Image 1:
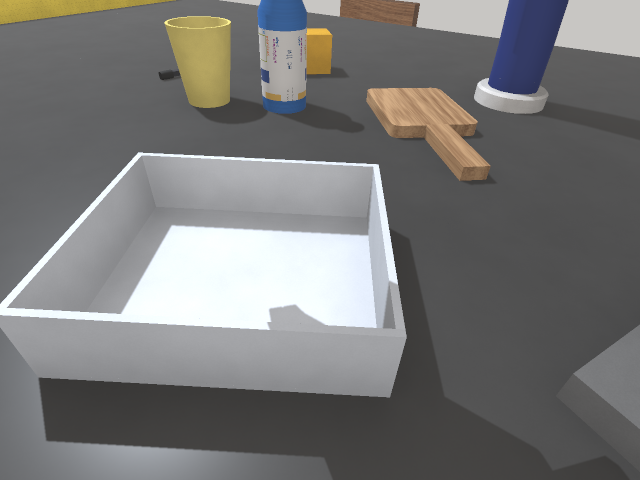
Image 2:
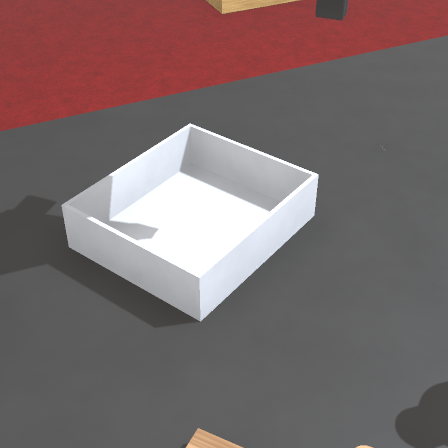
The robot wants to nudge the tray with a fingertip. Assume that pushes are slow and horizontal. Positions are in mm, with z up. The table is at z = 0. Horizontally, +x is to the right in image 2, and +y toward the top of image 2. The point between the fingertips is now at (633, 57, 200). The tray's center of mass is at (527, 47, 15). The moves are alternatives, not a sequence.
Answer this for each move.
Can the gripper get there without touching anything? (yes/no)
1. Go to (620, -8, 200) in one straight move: yes
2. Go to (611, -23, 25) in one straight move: yes
